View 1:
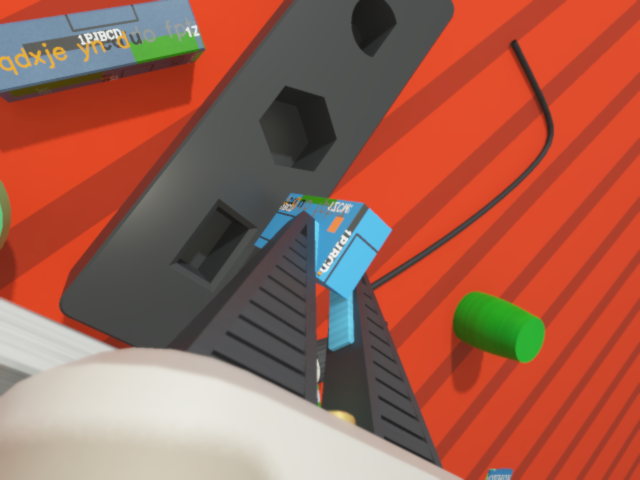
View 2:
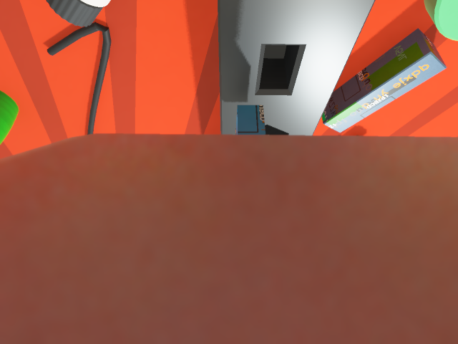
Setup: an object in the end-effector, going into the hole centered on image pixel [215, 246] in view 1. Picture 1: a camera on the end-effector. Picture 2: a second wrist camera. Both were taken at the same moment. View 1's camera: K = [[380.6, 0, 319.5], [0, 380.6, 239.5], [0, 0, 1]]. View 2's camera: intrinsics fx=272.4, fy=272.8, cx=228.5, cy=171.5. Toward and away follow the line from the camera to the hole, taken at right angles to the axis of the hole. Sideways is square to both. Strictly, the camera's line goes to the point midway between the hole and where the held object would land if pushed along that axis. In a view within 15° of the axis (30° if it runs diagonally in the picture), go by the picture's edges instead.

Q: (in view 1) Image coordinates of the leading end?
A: (285, 228)
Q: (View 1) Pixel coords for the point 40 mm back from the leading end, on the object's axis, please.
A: (349, 250)
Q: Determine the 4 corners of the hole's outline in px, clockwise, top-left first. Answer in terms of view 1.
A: (220, 206), (251, 229), (211, 285), (177, 264)
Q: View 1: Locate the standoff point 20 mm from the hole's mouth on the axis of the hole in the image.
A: (232, 258)
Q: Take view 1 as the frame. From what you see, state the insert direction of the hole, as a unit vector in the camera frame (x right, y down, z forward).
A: [-0.48, -0.16, 0.86]
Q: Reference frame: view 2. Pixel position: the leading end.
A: (248, 120)
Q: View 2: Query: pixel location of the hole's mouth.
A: (278, 72)
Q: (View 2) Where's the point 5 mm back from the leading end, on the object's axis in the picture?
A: (248, 128)
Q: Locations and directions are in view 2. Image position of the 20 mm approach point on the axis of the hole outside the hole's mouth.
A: (282, 106)
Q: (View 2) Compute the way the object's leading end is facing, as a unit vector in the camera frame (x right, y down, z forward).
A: [0.00, -0.87, 0.49]
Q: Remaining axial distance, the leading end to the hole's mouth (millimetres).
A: 12.2 mm
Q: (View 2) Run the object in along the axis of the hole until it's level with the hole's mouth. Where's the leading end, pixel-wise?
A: (247, 101)
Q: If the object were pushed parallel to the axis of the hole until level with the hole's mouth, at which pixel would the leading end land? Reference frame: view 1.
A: (271, 223)
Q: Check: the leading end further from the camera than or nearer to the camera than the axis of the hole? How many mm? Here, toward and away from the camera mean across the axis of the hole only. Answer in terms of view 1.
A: Further, 14.9 mm
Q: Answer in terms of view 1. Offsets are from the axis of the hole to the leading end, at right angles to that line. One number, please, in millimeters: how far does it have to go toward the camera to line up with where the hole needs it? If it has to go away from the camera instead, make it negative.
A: +14.9 mm
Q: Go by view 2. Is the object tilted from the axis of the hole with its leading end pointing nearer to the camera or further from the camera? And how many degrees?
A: 0°
